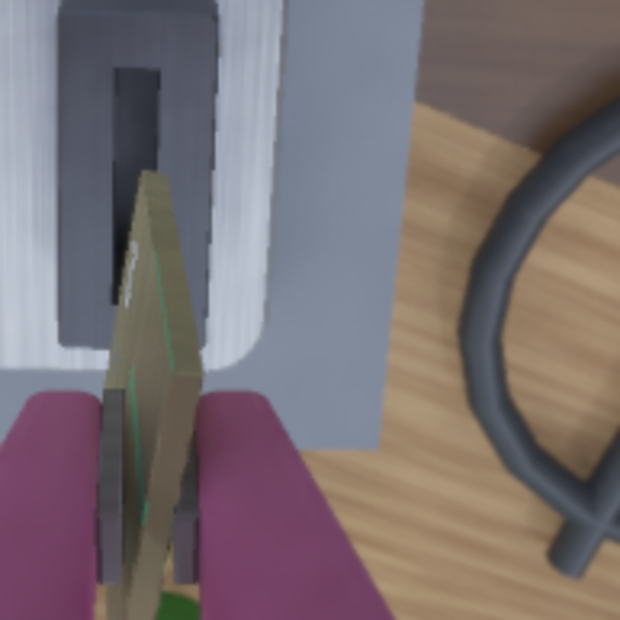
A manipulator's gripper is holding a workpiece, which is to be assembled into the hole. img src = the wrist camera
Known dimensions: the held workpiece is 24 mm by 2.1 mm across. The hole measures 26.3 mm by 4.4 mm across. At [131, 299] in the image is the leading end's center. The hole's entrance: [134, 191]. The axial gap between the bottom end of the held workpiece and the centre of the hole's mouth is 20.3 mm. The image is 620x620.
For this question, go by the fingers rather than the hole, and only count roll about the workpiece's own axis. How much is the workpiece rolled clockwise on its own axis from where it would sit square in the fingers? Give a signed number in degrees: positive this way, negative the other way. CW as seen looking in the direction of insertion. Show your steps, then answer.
Across its leading end, its midline runs from [118, 297] to [143, 300]
Square in the fingers, that would run from [118, 299] to [143, 298]
So it's rolled about 9° clockwise
So: +9

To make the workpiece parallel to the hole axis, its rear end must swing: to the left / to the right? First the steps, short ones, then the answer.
Leading end at [131, 299]
30 mm back along its center line: [153, 519]
If it were straight, that would be at [125, 540]
The difference has a component of 28.1 px to the right
At about 15.47 px/mm, that's 28.1 / 15.47 = 1.8 mm
Its rear end leans asin(1.8 / 30) = 3° that way, so its leading end points to the left
So: left

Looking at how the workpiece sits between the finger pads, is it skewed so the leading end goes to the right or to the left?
left

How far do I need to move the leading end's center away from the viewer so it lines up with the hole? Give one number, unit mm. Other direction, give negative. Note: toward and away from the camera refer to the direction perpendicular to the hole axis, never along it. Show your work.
Leading end at [131, 299], hole at [134, 191]
Gap along the axis ≈ 20.3 mm
Pushed straight in, it lands at [133, 193]
Its miss has a component of 2.4 px away from the viewer
Scale that way ≈ 9.0 px/mm
Offset = 2.4 / 9.0 = 0.3 mm
So: -0.3

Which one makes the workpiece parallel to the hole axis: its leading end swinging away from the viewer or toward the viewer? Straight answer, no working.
toward

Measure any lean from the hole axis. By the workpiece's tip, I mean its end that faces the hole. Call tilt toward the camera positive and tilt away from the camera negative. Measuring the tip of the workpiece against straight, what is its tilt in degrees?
-3°

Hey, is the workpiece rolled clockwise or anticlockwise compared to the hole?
clockwise

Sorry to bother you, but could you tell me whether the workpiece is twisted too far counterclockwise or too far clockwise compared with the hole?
Clockwise

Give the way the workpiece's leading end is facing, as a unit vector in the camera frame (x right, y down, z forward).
[-0.06, -0.31, 0.95]

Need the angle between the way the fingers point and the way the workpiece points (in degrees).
4°

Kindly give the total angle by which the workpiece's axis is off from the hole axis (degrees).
5°
